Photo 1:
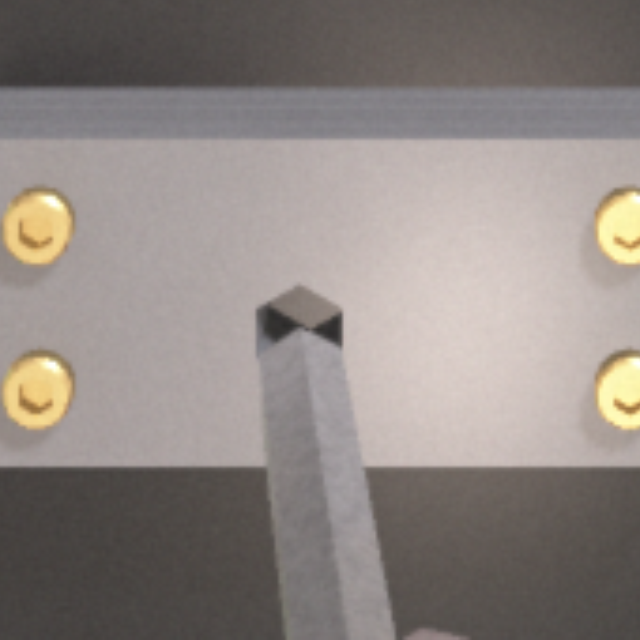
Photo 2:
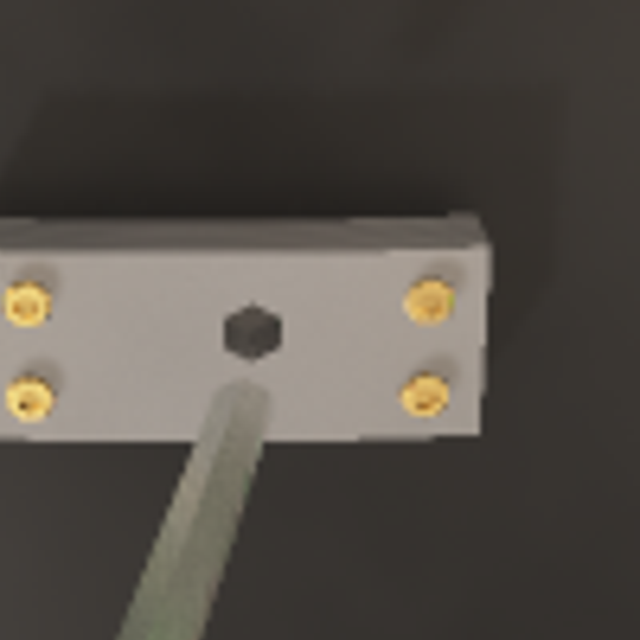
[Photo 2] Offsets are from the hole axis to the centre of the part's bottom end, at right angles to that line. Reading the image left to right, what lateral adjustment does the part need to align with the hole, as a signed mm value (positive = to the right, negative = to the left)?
+1.2 mm
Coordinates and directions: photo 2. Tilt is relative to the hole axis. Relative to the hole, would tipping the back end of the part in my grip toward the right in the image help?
Yes
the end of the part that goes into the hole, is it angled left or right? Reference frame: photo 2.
right
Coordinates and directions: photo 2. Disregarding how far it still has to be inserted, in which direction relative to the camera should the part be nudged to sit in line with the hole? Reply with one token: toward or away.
toward
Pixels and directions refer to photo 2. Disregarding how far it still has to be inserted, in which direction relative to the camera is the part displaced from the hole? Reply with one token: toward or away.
away
